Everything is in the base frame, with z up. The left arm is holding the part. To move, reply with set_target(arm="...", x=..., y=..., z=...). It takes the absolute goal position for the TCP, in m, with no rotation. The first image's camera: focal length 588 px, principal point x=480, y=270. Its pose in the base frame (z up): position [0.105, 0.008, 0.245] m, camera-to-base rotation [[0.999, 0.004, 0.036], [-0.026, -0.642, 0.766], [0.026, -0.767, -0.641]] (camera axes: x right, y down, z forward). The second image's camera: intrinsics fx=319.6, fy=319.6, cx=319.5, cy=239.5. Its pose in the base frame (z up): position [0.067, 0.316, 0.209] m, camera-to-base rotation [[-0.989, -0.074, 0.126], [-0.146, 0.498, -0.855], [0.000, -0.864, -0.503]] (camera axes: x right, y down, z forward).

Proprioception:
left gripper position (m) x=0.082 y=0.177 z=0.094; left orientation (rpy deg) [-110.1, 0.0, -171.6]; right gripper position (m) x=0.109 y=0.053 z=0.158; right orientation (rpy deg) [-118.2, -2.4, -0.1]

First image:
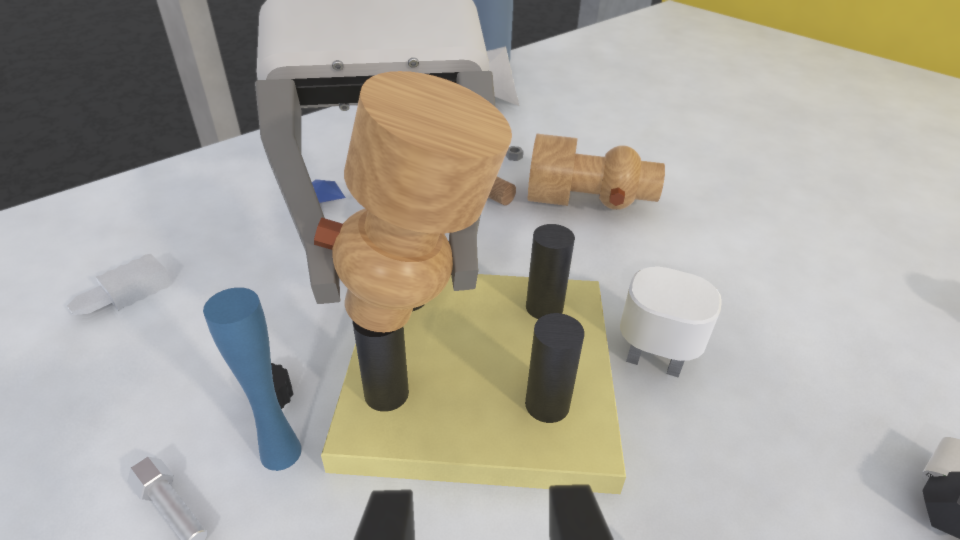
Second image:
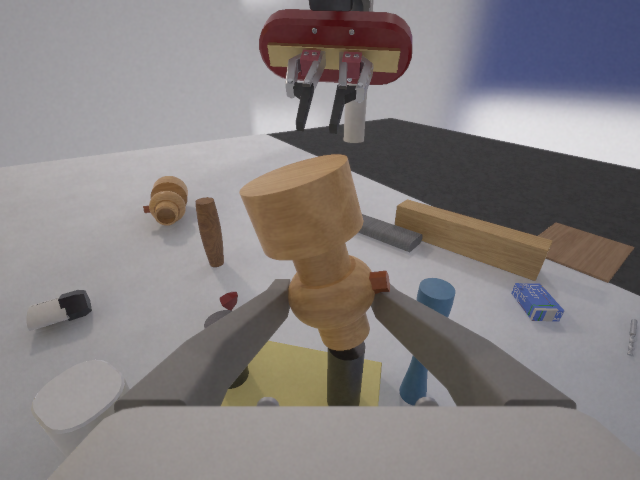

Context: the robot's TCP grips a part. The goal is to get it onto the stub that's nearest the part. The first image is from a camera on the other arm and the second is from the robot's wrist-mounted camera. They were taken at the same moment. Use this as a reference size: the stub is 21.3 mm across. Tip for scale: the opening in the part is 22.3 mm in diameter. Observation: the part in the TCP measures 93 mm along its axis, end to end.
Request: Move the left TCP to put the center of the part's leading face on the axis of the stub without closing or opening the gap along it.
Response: set_target(arm="left", x=0.081, y=0.179, z=0.094)
